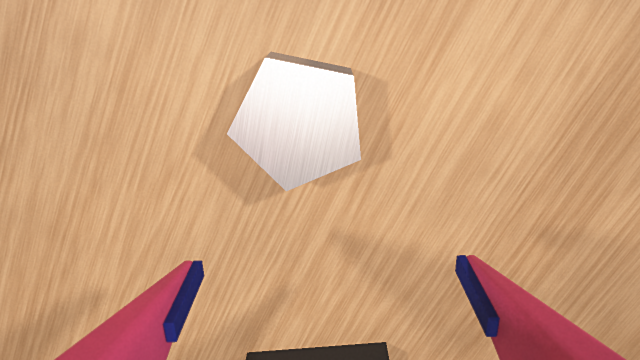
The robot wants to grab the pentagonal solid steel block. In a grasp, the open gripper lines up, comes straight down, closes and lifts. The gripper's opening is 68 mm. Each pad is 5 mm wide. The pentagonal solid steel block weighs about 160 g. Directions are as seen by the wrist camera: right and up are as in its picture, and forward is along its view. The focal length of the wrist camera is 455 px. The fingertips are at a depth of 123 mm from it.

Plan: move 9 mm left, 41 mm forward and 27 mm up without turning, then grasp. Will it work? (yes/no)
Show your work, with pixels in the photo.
Open fingertips: [207, 172] and [395, 168]
Their height above the table: 4 mm
Way in: clear.
The fingers overlap it by 12 mm from their tips.
They meet a corner or a slope.
That's too steep for friction to hold.
Answer: no

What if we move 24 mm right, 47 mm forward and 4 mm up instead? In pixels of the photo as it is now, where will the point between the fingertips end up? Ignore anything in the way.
[390, 230]

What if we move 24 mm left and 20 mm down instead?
[238, 338]

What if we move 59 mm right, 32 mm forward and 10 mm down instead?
[499, 276]
